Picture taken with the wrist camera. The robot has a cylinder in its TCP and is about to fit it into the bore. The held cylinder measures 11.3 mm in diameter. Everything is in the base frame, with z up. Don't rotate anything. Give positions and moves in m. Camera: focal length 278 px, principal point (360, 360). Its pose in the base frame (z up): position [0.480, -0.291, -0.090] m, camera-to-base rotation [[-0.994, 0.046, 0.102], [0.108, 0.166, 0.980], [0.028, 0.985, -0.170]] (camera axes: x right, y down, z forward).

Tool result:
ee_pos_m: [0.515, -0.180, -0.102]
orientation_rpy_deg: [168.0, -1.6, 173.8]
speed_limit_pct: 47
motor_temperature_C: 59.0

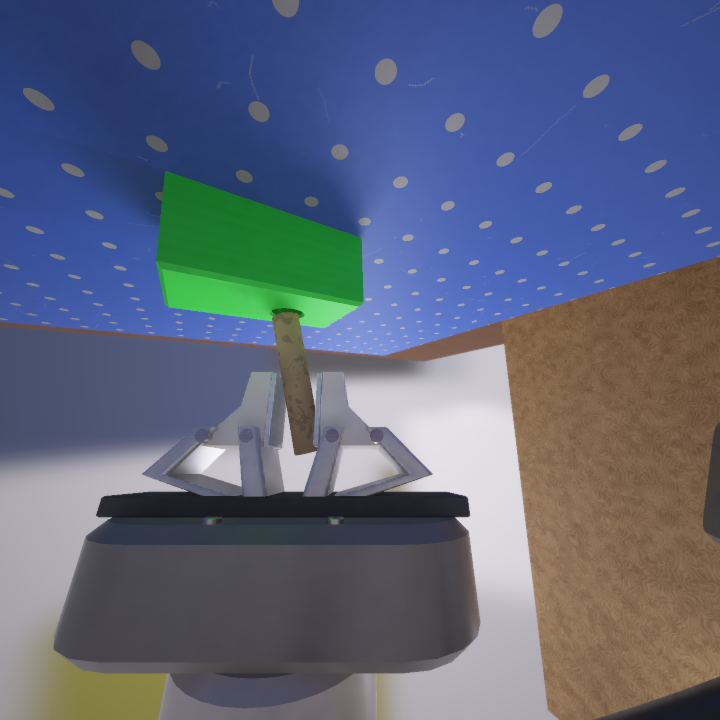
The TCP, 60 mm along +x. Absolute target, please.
[0.575, -0.180, -0.102]
